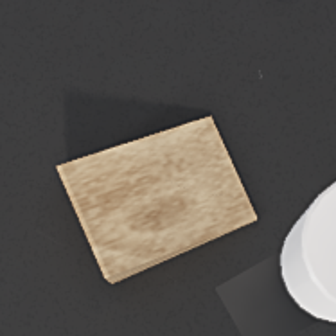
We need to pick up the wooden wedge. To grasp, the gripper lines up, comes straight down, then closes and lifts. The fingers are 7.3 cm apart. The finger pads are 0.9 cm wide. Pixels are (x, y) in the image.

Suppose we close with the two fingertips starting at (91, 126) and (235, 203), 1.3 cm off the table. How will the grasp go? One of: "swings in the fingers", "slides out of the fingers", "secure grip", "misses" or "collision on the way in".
slides out of the fingers
